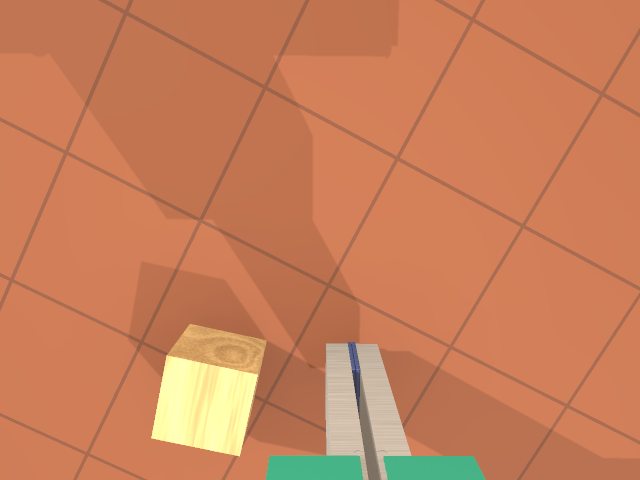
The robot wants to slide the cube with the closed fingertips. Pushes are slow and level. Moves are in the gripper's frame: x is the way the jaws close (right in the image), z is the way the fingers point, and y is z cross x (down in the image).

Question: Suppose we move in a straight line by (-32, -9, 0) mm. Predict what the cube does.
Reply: It slides, and turns counterclockwise by about 25° (seen from above).

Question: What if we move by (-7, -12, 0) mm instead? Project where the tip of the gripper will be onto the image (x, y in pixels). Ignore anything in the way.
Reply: (327, 335)

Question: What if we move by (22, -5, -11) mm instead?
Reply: (434, 373)
